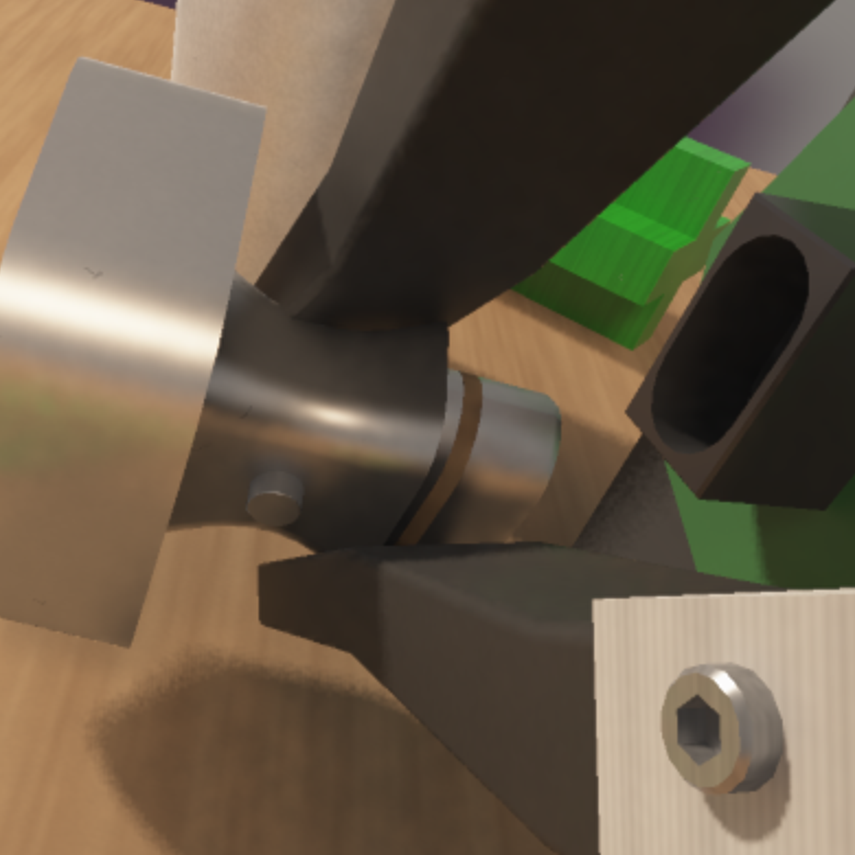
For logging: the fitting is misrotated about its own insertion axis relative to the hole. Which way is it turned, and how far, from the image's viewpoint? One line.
clockwise 17.6 degrees
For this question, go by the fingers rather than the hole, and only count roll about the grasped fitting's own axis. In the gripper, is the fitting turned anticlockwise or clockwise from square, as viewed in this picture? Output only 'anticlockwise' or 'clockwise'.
anticlockwise
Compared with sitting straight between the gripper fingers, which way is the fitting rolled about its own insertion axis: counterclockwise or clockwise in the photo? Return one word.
counterclockwise
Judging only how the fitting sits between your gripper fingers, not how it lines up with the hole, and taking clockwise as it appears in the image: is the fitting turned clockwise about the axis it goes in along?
No
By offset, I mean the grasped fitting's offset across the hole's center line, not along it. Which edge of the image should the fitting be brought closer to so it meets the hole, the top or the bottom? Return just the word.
top
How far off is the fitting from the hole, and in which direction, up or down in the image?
16 mm down
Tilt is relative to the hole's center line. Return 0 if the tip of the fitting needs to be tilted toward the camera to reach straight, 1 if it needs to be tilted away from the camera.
1
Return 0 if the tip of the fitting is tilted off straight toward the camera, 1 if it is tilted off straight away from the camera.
0
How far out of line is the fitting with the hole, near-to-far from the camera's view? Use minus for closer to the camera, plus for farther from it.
+6 mm
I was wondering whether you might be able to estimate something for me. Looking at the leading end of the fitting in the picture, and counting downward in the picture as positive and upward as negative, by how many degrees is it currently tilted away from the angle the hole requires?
+7.9°
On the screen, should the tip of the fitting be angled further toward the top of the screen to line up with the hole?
Yes
